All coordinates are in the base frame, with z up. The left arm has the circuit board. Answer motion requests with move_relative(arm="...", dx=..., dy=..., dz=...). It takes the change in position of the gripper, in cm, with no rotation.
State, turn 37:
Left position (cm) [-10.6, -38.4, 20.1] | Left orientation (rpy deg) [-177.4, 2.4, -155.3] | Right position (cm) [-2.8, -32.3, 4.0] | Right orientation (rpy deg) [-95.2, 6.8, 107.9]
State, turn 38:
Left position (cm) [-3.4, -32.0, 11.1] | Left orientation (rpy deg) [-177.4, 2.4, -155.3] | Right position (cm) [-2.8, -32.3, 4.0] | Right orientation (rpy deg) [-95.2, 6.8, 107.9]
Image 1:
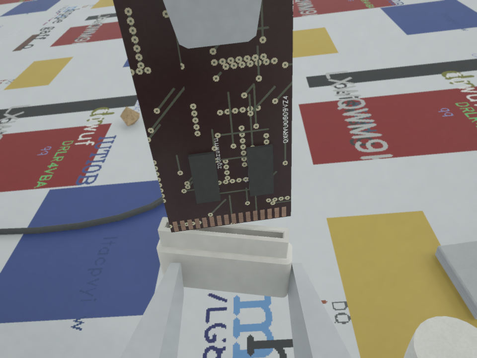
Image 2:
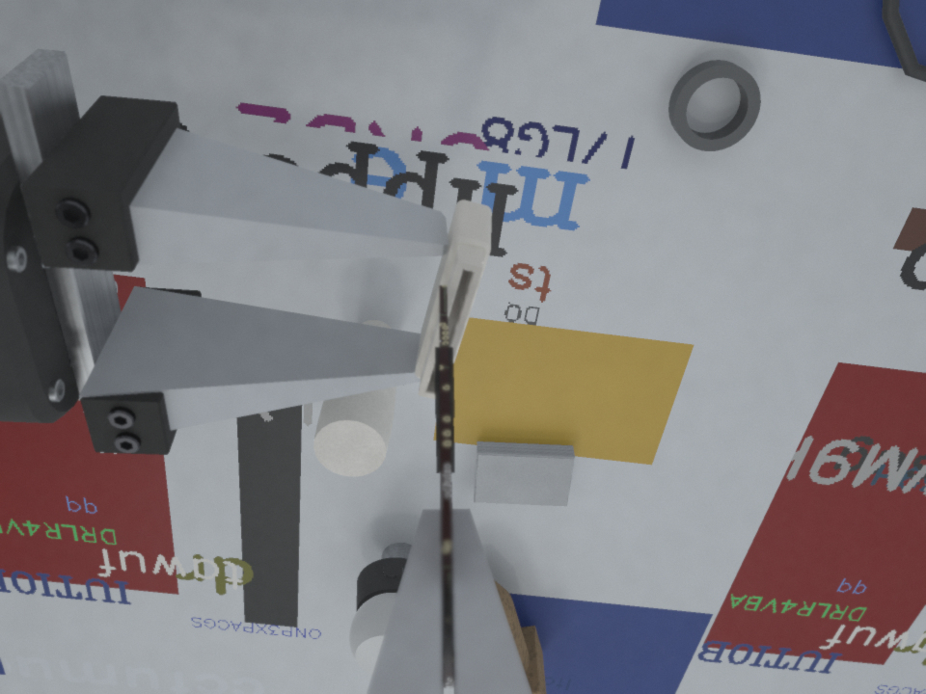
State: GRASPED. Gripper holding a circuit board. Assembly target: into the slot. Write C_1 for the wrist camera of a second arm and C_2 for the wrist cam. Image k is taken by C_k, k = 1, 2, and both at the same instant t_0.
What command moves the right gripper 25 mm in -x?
move_relative(arm="right", dx=-2.5, dy=0.0, dz=0.0)
